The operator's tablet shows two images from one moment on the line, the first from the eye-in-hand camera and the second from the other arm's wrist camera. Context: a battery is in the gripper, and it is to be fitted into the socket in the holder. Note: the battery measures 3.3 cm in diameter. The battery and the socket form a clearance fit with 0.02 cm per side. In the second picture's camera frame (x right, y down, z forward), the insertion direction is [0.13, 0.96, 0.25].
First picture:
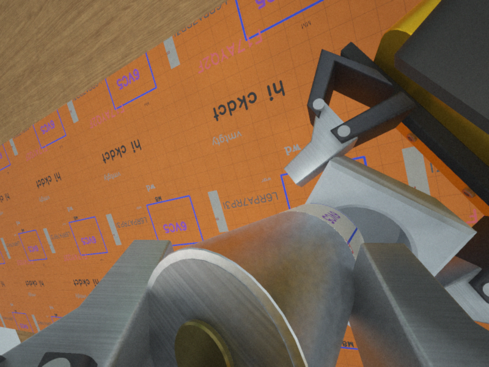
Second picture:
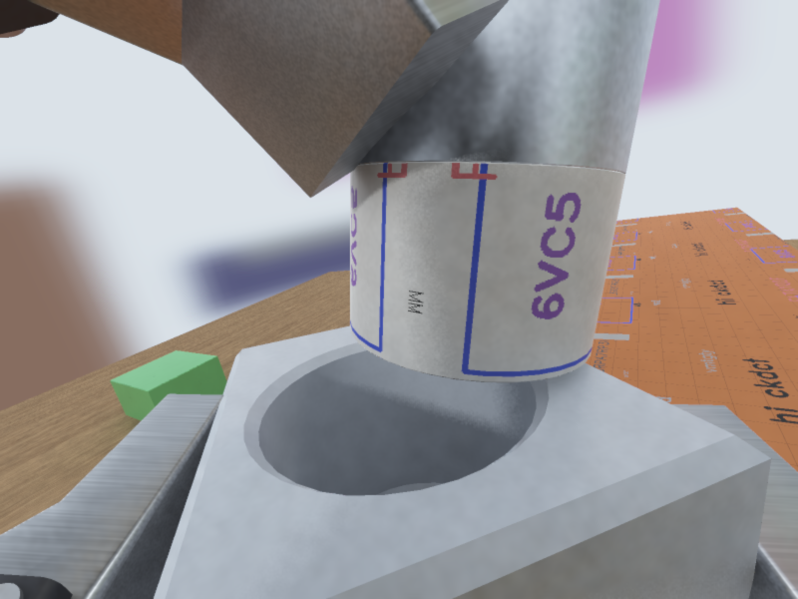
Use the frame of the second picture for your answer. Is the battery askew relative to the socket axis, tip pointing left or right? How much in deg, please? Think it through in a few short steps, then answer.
Tip at (464, 328)
30 mm back along its center line: (485, 99)
If it were straight, that would be at (444, 103)
The difference has a component of 40.4 px right
At about 8.18 px/mm, that's 40.4 / 8.18 = 4.9 mm
Its back end leans asin(4.9 / 30) = 9° that way, so its tip points left
=> Left, 9°

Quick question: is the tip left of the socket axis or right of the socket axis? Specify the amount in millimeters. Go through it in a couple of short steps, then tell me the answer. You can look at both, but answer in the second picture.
Tip at (464, 328), socket at (394, 385)
Gap along the axis ≈ 3.2 mm
Pushed straight in, it lands at (466, 348)
Its miss has a component of 74.7 px right
Scale that way ≈ 7.33 px/mm
Offset = 74.7 / 7.33 = 10.2 mm
=> Right, 10.2 mm

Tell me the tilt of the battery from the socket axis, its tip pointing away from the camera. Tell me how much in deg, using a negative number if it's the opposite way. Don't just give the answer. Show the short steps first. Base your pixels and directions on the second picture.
If it were straight, the battery would be seen about 70° from end-on
It's seen about 70° from end-on
Its back end leans 70 - 70 = 0°
=> 0

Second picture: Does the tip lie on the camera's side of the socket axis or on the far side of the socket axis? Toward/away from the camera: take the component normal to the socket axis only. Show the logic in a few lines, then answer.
The second picture: tip at (464, 328), socket at (394, 385)
The first picture: tip at (316, 246), socket at (356, 252)
Let g be the gap along the axis, d the offset away from the second picture's camera, and s the offset to the right in the second picture
s ≈ 10.2 mm
In the second picture it looks 6.4 mm out along the axis: 0.89 g + 0.46 d - 0.06 s = 6.4
In the first picture it looks -13.6 mm across the axis (right is positive): -0.73 d - 0.68 s = -13.6
Solving: g = 3.2 mm, d = 9.1 mm
=> Far side

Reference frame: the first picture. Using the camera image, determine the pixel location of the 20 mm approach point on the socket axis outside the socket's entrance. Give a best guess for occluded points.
(355, 283)

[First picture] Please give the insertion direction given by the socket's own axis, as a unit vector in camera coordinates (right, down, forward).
[0.46, -0.18, 0.87]

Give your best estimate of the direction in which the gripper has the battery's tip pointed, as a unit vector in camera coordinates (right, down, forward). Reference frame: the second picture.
[-0.04, 0.96, 0.28]

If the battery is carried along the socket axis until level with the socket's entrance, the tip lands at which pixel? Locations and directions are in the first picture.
(318, 243)

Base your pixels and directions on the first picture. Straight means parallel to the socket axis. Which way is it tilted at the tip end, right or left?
right

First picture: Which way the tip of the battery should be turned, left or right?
It should be turned to the left.
